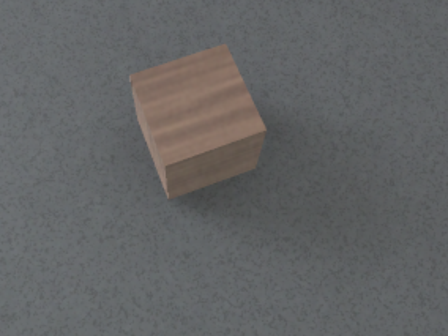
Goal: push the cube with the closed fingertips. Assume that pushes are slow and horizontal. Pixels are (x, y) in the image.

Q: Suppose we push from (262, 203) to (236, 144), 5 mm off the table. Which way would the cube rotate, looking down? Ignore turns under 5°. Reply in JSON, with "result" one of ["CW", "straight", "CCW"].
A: {"result": "CCW"}
